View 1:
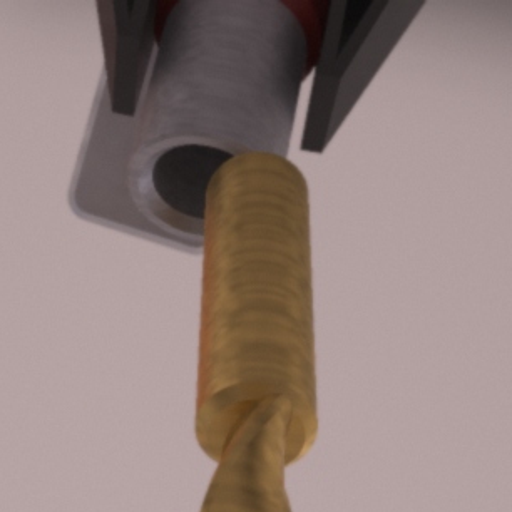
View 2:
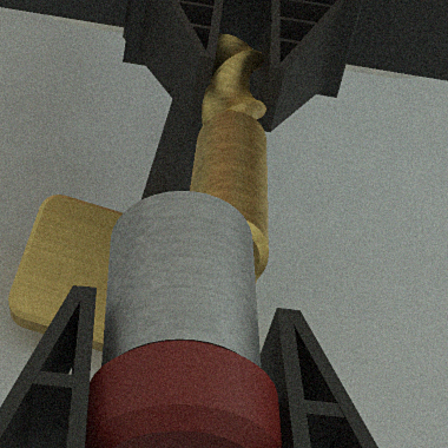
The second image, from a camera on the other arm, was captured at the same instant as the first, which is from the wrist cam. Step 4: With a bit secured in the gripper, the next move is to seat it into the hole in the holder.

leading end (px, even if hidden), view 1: (257, 192)
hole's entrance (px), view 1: (201, 192)
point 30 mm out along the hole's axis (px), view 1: (149, 414)
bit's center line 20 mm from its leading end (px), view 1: (256, 305)
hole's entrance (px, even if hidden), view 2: (181, 242)
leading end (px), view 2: (224, 258)
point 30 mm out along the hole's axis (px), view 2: (181, 95)
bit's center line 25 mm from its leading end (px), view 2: (229, 177)
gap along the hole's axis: 1.7 mm
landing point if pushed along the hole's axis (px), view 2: (224, 268)
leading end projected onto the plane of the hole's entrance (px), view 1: (259, 179)
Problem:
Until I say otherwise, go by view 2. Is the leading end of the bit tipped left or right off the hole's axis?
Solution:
left
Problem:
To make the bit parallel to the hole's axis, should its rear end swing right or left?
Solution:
left
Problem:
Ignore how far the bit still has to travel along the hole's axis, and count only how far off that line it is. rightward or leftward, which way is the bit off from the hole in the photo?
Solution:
rightward
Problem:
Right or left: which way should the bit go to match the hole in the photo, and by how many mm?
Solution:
Left, 5.3 mm
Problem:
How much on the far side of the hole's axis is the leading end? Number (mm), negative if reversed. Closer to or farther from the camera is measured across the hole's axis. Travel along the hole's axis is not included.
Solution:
4.7
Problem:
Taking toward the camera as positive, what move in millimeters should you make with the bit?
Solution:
4.7 mm
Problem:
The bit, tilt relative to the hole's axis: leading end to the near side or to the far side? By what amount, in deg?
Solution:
near side, 17 deg
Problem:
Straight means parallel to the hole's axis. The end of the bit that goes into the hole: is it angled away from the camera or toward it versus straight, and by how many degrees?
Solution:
Toward the camera, 17°
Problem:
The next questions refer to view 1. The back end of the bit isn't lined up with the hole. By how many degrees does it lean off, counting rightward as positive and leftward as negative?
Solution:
+6°
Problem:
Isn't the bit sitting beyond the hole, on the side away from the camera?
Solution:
No
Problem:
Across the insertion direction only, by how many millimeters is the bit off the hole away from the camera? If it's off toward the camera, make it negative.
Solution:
-3.8 mm
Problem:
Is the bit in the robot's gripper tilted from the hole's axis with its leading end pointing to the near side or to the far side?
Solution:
far side
